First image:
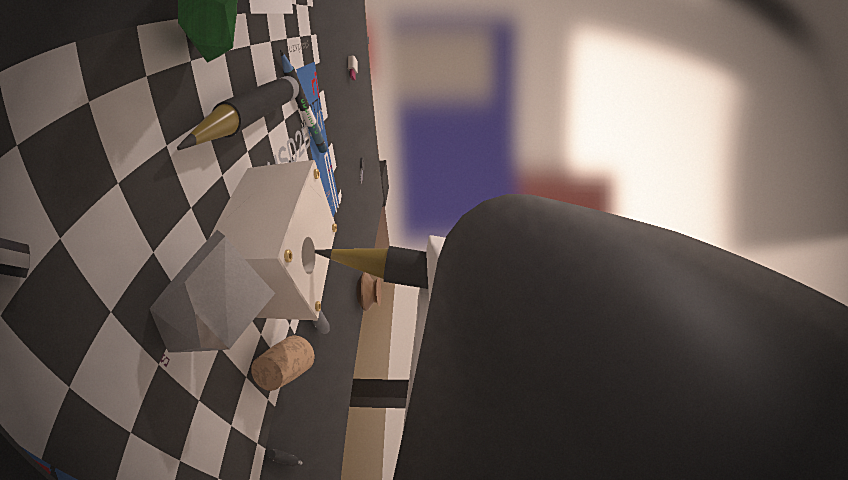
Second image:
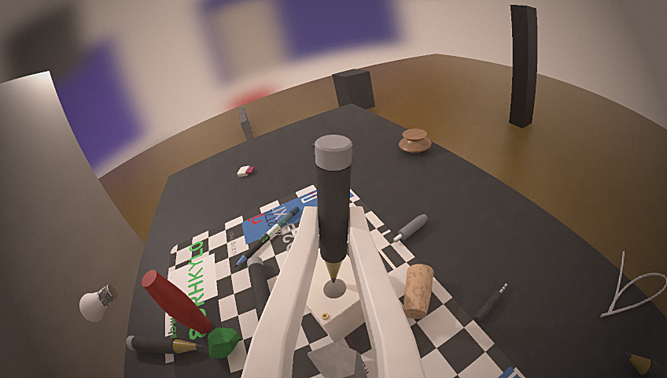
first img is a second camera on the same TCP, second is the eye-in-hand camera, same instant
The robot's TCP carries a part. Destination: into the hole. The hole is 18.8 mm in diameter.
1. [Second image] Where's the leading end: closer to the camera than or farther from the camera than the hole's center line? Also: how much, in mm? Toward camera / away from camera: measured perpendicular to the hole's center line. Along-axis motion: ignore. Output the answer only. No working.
Farther, 5.1 mm
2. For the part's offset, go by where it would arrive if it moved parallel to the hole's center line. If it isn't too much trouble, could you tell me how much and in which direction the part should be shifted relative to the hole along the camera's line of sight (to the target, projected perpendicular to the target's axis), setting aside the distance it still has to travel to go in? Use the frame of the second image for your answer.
5.1 mm toward the camera
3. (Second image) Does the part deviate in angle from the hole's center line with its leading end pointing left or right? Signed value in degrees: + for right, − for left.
-11.4
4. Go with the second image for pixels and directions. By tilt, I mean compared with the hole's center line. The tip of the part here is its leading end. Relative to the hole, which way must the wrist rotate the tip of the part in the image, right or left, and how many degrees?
Right, 11.4 degrees
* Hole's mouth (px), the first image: (308,255)
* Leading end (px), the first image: (315,251)
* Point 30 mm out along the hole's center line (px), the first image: (367,254)
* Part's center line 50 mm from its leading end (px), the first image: (411,267)
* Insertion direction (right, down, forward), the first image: [-1.00, 0.04, 0.02]
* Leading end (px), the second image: (333,282)
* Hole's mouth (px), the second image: (334,288)
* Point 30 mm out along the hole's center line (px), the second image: (326,267)
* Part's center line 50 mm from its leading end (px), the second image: (333,240)
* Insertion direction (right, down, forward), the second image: [0.20, 0.79, 0.58]
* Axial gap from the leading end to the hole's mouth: 1.6 mm
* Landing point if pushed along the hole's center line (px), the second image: (333,283)
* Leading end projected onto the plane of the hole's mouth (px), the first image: (312,251)
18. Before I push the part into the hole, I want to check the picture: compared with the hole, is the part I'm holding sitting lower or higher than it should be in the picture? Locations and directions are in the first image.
higher
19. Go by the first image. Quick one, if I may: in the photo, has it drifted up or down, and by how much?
Up, 2.1 mm
